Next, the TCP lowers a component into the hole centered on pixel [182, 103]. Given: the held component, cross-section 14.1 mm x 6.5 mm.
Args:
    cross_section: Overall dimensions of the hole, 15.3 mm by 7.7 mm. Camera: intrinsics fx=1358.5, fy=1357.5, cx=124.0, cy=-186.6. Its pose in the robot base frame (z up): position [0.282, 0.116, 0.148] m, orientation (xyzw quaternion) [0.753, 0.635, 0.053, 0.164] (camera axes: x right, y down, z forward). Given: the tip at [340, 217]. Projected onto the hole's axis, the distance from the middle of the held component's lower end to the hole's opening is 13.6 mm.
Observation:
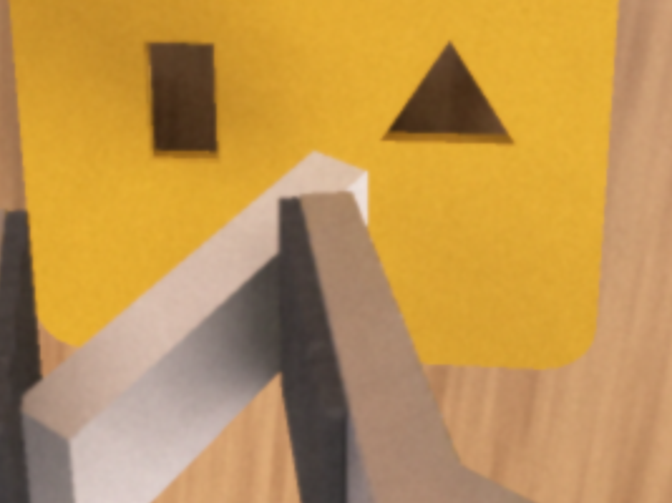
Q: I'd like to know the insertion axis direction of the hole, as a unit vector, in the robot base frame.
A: [0.00, 0.00, -1.00]

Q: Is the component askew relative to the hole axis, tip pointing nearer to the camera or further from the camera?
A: nearer

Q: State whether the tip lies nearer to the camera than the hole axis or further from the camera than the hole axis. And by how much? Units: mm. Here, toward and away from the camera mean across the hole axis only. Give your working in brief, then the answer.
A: Tip at [340, 217], hole at [182, 103]
Gap along the axis ≈ 13.6 mm
Pushed straight in, it lands at [338, 148]
Its miss has a component of 30.5 px further from the camera
Scale that way ≈ 7.45 px/mm
Offset = 30.5 / 7.45 = 4.1 mm
=> further, 4.1 mm

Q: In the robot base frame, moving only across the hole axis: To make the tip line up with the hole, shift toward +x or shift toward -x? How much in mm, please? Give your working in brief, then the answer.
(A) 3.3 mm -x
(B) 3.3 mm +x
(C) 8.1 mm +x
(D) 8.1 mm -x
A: Move to the right ≈ -18.5 mm, along [0.22, 0.98, 0.00]
Move further from the camera ≈ -4.1 mm, along [0.98, -0.22, 0.00]
x: -18.5 × 0.22 + -4.1 × 0.98 = -8.1 mm
=> D

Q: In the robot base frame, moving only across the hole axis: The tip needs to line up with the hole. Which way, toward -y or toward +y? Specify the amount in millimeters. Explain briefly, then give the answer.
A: Move to the right ≈ -18.5 mm, along [0.22, 0.98, 0.00]
Move further from the camera ≈ -4.1 mm, along [0.98, -0.22, 0.00]
y: -18.5 × 0.98 + -4.1 × -0.22 = -17.2 mm
=> -y, 17.2 mm

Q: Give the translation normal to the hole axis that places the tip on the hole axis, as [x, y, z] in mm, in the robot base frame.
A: [-8.0, -17.1, 0.0]

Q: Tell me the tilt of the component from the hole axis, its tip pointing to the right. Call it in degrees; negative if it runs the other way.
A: 33

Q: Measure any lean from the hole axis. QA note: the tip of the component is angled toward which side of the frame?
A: Right

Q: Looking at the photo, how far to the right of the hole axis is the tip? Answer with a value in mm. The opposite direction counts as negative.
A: 18.5

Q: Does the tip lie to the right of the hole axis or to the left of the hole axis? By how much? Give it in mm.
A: right, 18.5 mm
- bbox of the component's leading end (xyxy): [314, 150, 367, 283]
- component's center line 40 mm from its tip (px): [93, 446]
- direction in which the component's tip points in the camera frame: [0.65, -0.29, 0.70]
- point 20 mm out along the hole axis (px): [165, 202]
